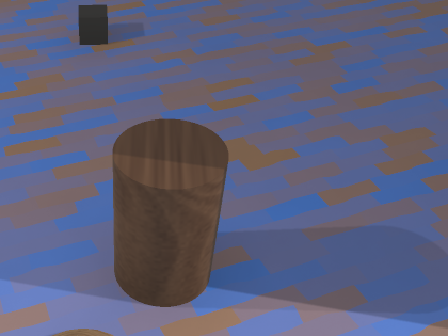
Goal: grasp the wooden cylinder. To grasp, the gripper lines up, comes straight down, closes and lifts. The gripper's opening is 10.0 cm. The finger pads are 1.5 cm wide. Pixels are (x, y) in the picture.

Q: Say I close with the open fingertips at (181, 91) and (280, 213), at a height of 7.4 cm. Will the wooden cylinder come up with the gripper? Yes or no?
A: No
